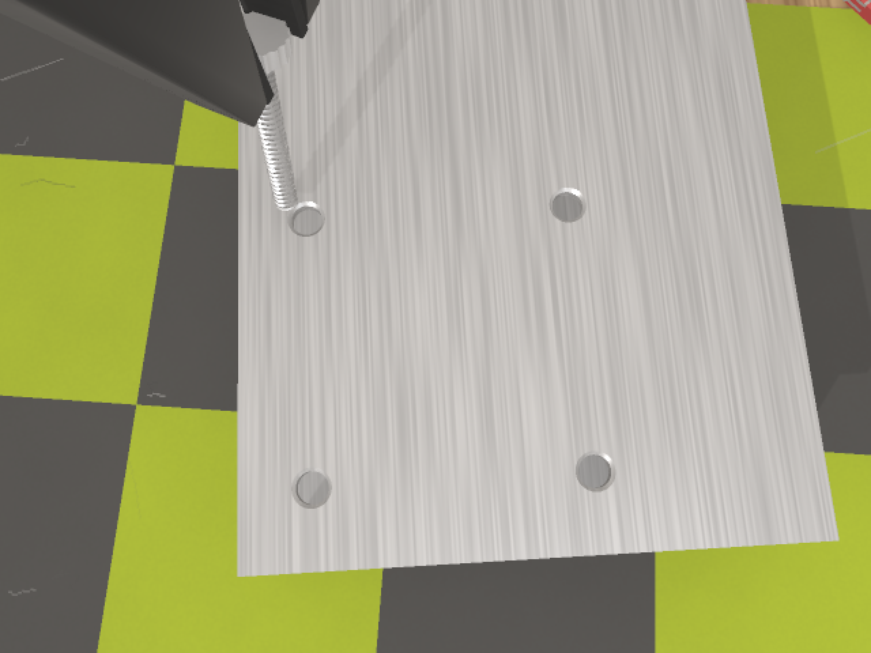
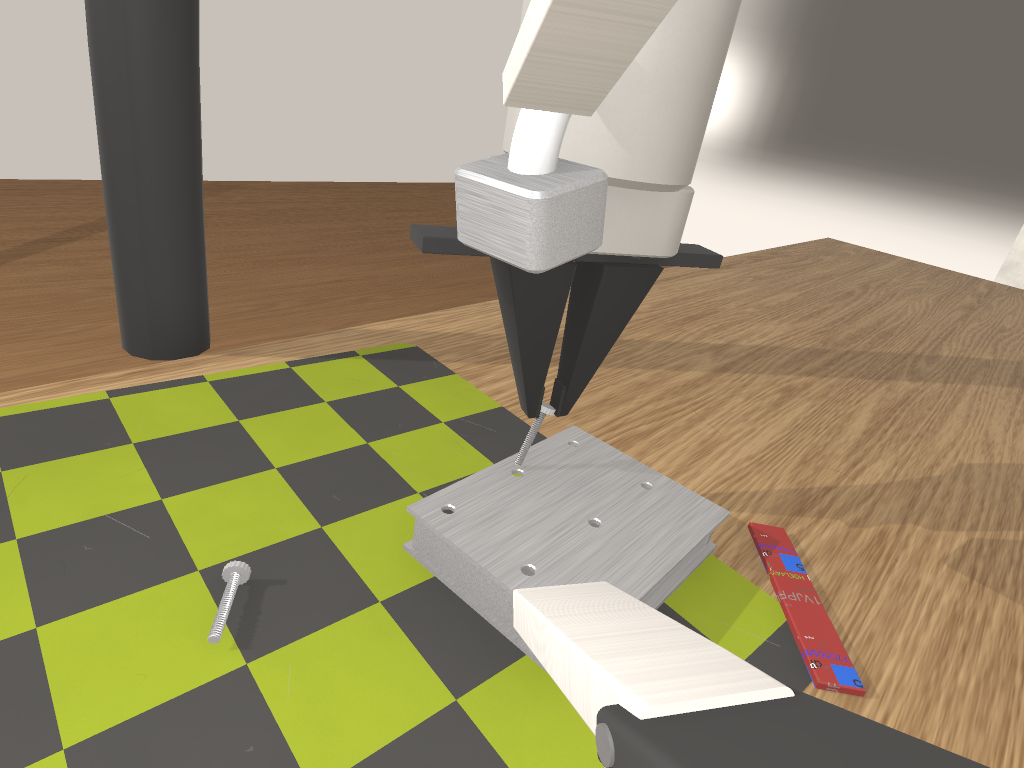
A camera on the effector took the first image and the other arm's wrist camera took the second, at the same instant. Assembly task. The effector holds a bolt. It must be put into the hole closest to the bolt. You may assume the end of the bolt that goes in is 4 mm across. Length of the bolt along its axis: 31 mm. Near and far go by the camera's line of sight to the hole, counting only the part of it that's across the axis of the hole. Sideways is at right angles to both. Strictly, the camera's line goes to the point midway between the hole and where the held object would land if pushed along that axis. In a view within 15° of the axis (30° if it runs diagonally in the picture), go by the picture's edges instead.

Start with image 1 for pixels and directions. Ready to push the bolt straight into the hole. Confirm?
Not yet. Swing the bolt's rear end 11° left and 18° closer to the camera, pivoting on its tip. Move the bolt 1.7 mm right and 3.1 mm closer to the camera. Then guide it straight in.
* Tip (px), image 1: (286, 202)
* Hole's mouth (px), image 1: (306, 219)
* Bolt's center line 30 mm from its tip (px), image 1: (253, 41)
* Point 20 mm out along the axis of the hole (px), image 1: (281, 167)
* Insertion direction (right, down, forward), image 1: [0.00, 0.22, 0.98]
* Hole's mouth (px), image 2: (518, 472)
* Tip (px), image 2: (517, 464)
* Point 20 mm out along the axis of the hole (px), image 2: (525, 435)
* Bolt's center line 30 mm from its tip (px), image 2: (545, 407)
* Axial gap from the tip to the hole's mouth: 2.2 mm
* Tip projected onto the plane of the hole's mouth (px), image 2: (516, 468)
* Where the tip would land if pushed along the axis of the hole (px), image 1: (289, 207)

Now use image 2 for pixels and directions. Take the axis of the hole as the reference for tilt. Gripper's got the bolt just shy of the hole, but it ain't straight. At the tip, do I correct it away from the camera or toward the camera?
Away

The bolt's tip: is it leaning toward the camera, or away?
toward
